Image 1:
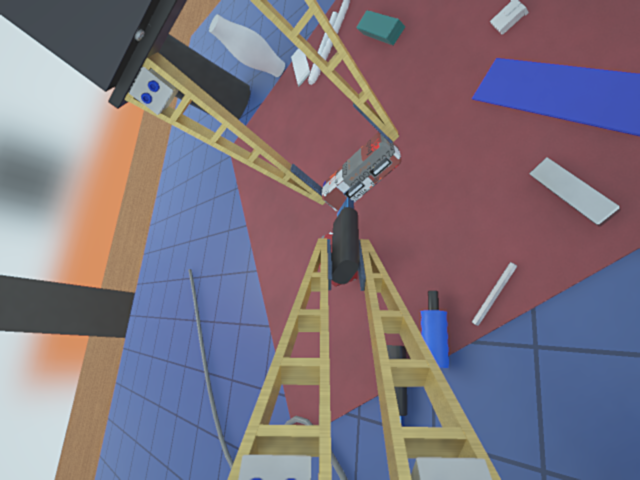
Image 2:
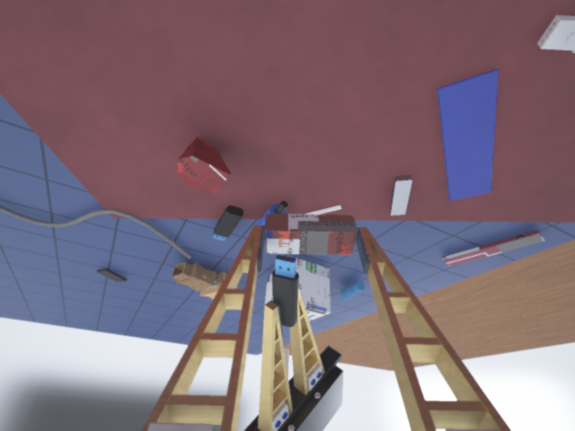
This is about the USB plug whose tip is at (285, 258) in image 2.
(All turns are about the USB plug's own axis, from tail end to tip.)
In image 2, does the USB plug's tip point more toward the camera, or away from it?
Toward
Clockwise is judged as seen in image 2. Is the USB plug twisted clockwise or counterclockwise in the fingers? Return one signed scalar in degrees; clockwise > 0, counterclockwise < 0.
-25
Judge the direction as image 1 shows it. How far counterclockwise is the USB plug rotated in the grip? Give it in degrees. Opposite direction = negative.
-25
